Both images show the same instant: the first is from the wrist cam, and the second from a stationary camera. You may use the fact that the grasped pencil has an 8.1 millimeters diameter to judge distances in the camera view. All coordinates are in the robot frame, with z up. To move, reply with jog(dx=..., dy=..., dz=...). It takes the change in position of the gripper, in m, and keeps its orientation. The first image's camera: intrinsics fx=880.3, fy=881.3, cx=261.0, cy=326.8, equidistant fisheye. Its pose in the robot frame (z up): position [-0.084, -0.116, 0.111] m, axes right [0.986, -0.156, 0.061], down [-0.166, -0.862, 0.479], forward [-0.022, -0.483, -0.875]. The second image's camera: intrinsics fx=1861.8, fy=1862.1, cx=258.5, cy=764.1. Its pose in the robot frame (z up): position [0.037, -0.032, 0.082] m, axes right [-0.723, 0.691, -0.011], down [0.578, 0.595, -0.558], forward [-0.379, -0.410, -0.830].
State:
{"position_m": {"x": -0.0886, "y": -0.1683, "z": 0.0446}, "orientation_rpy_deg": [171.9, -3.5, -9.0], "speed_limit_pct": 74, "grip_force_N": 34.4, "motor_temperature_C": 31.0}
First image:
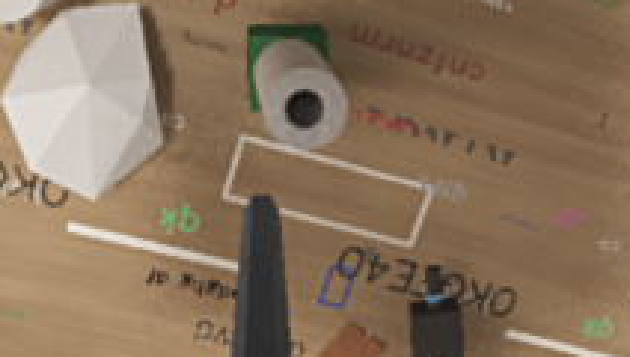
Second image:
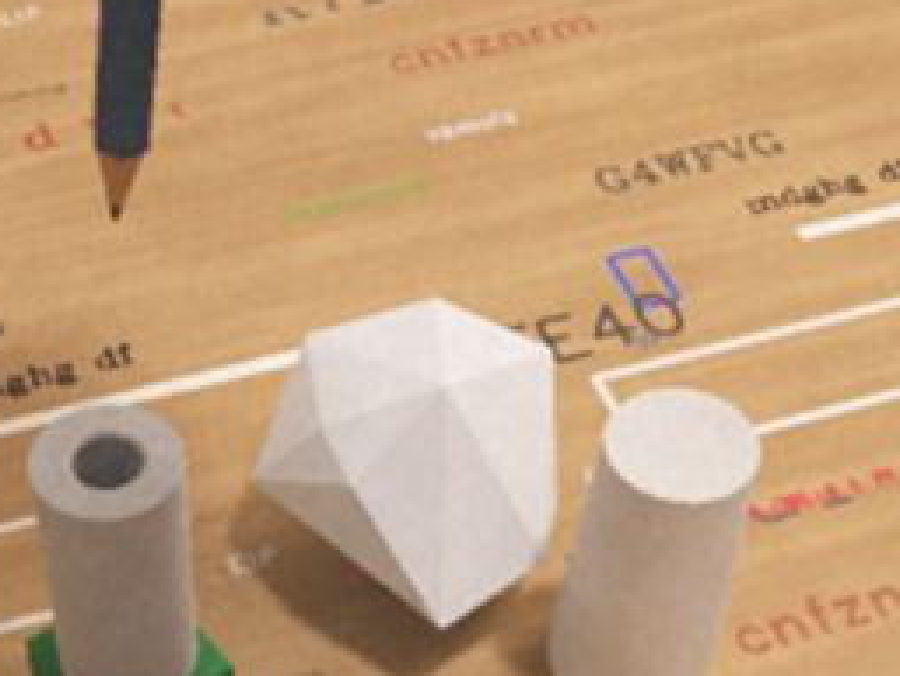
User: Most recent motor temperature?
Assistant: 31.0 C
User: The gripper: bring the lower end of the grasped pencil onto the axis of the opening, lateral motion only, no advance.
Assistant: jog(dx=0.0148, dy=0.0121, dz=0.0000)
